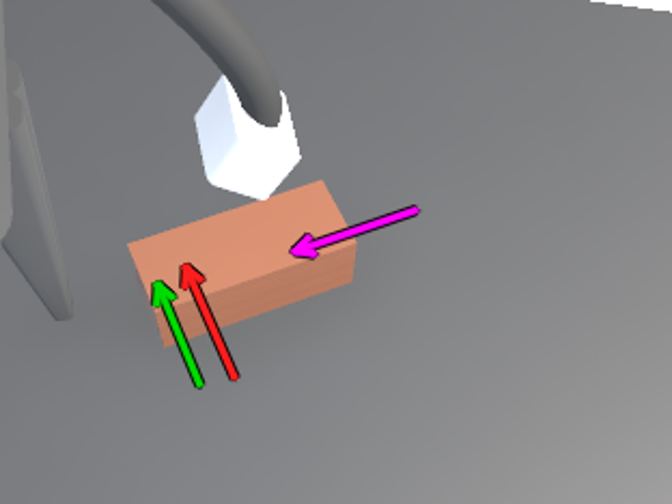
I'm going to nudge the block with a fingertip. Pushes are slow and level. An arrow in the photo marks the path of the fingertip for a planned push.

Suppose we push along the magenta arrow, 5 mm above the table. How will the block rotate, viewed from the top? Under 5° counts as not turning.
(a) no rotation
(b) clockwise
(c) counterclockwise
a
